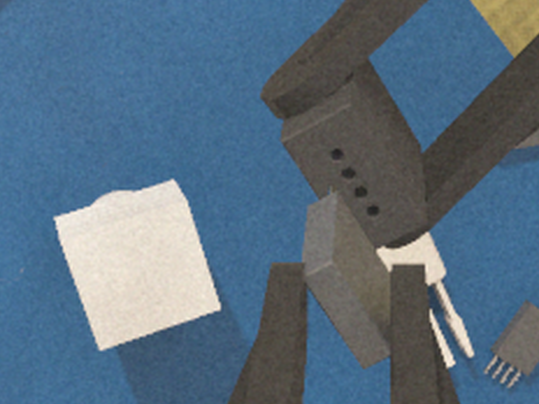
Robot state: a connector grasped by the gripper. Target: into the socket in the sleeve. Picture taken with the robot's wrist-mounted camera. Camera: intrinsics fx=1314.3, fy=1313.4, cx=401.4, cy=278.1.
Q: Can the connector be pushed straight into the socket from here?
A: Yes. It's lined up and straight, so push it straight in.
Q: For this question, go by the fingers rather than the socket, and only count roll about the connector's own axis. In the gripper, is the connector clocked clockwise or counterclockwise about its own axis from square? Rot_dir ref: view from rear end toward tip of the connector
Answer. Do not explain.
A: counterclockwise
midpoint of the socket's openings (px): (355, 184)
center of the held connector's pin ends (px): (352, 219)
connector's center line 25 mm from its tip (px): (348, 308)
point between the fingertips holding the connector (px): (348, 293)
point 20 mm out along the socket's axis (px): (352, 246)
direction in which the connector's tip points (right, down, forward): [-0.01, -0.47, 0.88]
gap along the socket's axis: 12.2 mm
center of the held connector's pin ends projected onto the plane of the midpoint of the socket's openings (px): (353, 183)
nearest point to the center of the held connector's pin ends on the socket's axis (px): (353, 220)
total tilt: 0.4°
